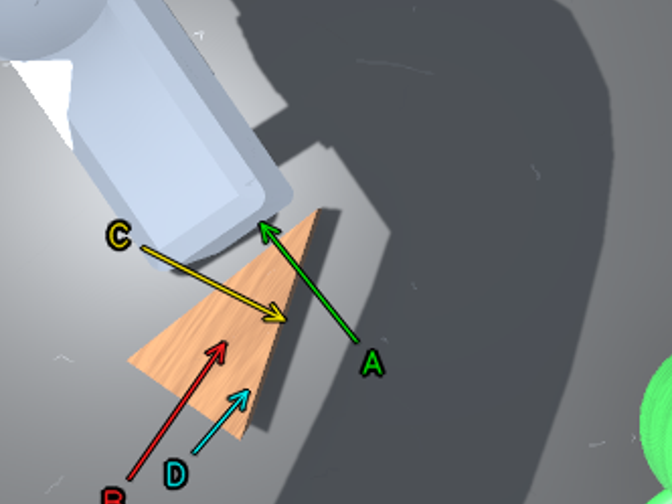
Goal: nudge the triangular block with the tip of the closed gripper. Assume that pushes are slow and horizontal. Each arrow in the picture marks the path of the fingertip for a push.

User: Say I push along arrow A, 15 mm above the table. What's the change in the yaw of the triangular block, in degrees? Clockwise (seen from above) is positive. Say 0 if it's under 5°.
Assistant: -30
